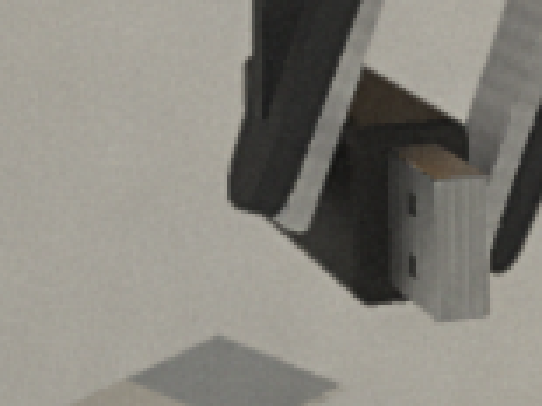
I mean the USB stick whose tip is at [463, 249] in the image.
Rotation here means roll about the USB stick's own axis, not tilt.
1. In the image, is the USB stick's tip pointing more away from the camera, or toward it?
Toward
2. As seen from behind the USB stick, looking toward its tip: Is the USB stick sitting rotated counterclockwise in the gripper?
No
